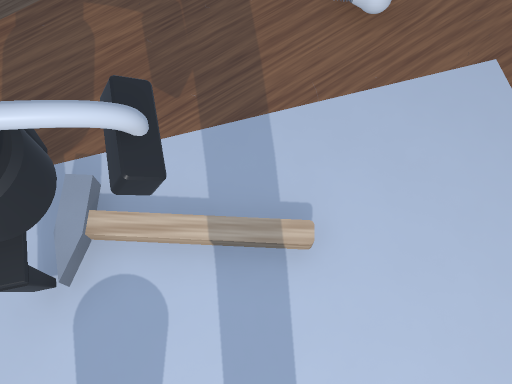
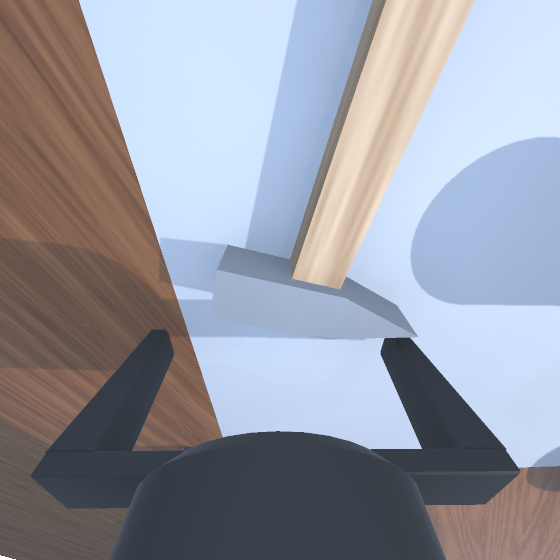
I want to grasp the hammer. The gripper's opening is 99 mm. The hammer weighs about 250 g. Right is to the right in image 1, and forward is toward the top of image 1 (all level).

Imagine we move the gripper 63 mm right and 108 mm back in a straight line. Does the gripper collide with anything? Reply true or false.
true
